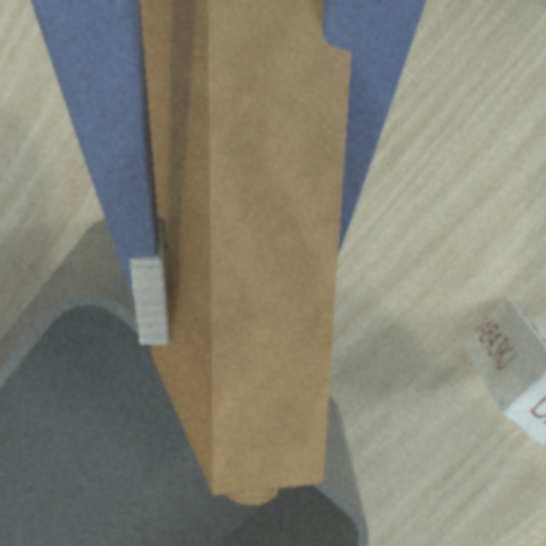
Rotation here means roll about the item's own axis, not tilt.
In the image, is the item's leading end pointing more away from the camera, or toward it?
away
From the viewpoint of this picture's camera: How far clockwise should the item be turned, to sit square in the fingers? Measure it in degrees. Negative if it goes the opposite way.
12
